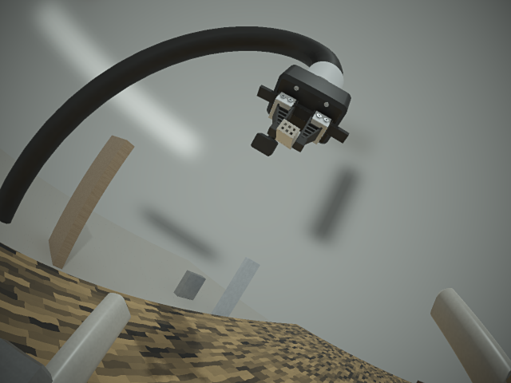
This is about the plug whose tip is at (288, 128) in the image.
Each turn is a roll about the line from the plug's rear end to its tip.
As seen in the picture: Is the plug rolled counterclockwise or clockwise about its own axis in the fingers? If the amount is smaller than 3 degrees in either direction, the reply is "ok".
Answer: Clockwise
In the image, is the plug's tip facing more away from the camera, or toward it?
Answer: Toward
